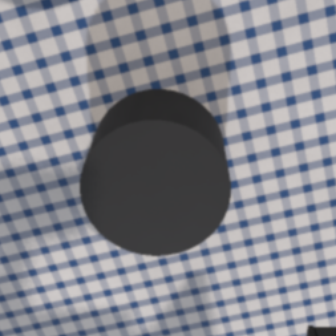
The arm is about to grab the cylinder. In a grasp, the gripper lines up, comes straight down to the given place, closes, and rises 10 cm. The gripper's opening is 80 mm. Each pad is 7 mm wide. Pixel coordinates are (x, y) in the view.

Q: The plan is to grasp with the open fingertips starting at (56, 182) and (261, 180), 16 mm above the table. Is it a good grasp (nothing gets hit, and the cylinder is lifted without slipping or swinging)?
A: Yes
